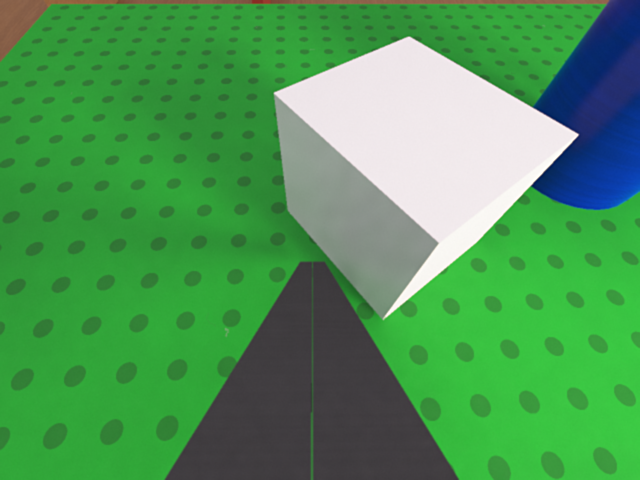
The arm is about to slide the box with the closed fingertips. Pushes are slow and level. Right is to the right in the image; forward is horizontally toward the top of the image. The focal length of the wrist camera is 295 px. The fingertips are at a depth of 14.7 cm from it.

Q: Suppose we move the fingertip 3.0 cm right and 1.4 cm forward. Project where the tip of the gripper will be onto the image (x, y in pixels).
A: [370, 242]

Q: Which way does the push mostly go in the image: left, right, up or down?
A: right

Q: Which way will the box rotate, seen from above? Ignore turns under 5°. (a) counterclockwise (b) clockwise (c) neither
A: a
